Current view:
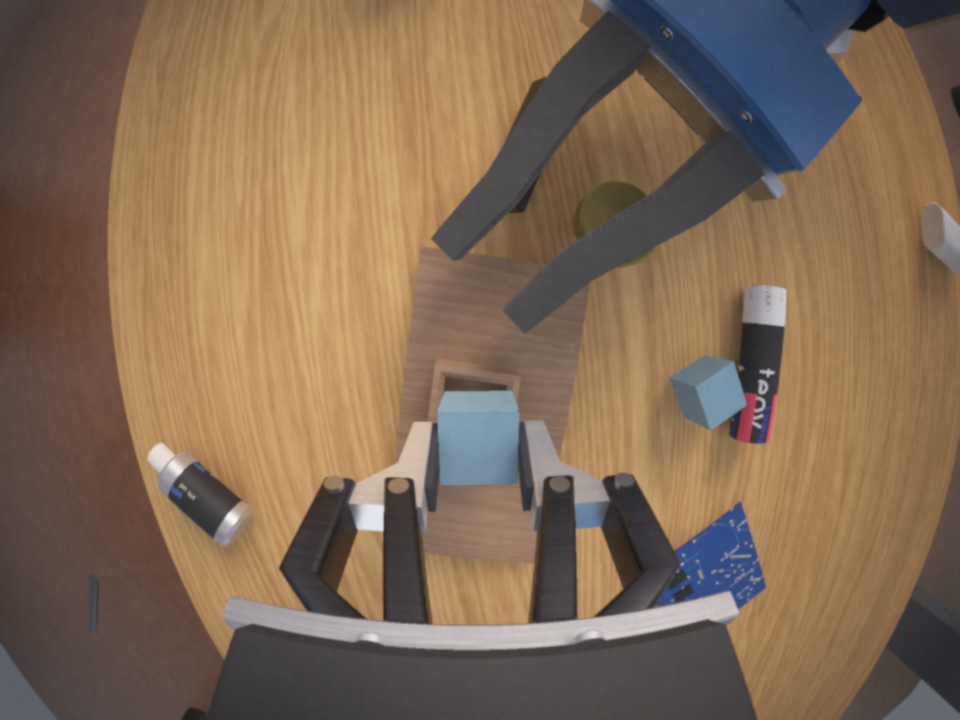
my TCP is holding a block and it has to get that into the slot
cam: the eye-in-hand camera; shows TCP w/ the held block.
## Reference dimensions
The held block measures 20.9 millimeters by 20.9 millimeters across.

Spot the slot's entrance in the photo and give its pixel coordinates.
(472, 412)

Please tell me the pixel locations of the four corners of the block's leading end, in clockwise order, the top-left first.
(444, 391), (511, 390), (511, 453), (446, 454)

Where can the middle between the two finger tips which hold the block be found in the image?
(478, 435)

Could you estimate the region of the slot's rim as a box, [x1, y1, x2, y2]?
[436, 377, 508, 445]

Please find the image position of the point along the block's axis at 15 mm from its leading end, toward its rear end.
(478, 439)

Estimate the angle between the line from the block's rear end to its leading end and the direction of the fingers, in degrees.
21 degrees

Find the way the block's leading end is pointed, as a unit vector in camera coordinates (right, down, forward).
[0.01, -0.13, 0.99]

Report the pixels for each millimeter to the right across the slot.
2.9

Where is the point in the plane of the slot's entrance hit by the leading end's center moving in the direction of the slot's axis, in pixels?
(477, 413)

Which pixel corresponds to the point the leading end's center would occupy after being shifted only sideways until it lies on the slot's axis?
(472, 422)

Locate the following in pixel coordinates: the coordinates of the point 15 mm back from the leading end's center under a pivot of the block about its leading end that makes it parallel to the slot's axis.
(480, 438)

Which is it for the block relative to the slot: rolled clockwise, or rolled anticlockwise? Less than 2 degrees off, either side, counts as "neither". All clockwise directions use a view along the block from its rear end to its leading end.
Anticlockwise

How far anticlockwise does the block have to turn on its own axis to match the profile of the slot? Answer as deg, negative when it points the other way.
-9
